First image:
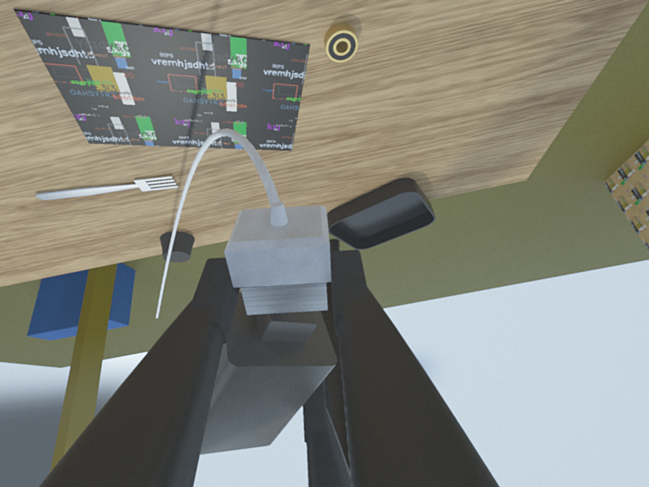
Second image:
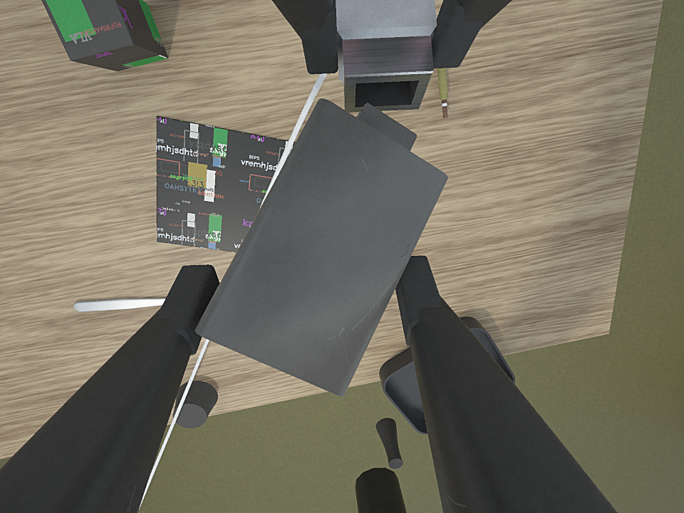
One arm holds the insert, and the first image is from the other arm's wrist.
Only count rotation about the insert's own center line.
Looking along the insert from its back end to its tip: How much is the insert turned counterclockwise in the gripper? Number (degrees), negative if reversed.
-16
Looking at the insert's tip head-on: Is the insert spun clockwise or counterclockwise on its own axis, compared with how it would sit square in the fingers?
counterclockwise
